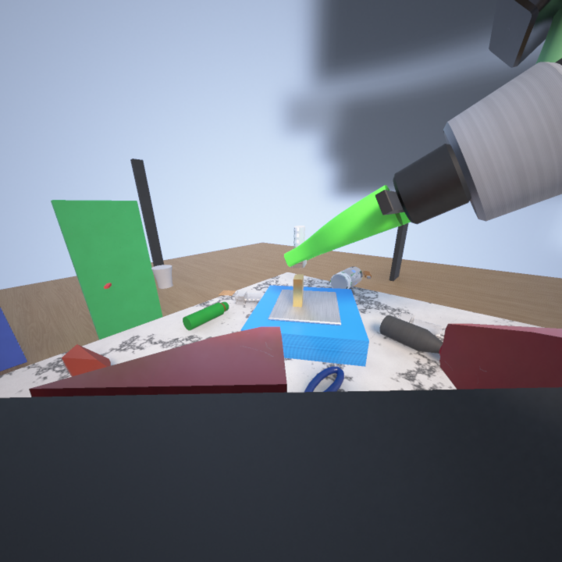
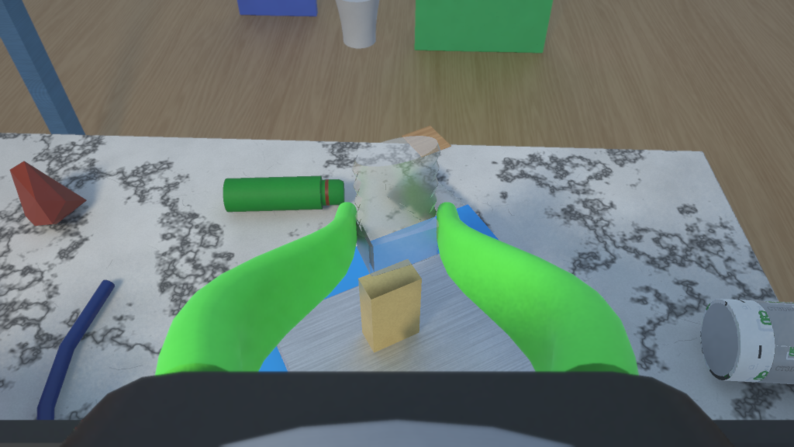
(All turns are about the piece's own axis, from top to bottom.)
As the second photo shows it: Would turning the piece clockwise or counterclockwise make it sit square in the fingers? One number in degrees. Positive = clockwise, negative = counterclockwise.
22.3

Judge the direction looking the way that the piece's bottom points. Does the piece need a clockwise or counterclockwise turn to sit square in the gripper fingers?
clockwise
